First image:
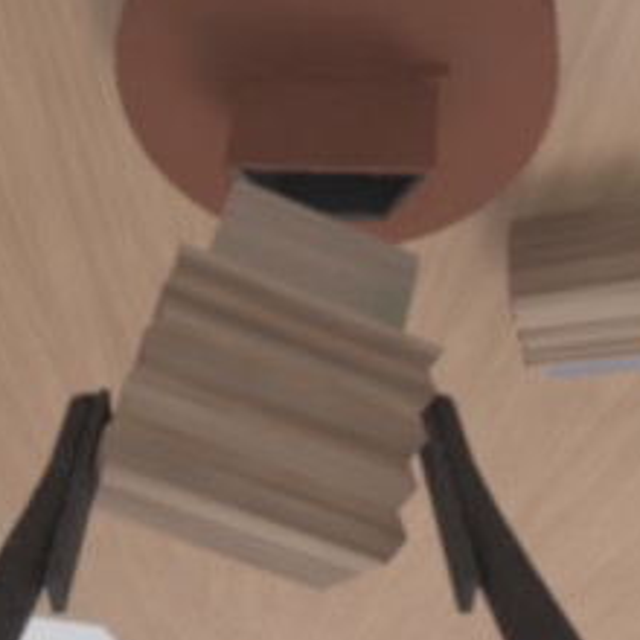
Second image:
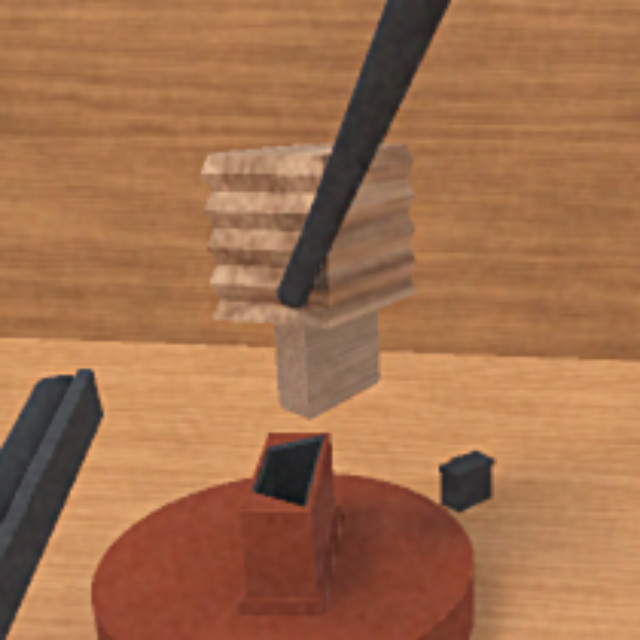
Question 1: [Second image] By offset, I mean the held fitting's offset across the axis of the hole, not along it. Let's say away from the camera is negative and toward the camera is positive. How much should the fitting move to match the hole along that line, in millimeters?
-2.2 mm

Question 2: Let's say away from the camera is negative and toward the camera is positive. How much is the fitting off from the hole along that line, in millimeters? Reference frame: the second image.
+2.2 mm

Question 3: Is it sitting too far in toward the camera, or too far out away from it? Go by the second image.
Too far in toward the camera

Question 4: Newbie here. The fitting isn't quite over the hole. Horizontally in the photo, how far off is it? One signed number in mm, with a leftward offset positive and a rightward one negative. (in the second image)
-10.4 mm

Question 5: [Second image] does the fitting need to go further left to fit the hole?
yes

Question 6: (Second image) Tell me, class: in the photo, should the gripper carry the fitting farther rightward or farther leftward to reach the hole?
It should carry it farther leftward.

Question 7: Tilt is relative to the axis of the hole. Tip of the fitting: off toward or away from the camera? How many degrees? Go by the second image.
Toward, 8.3°
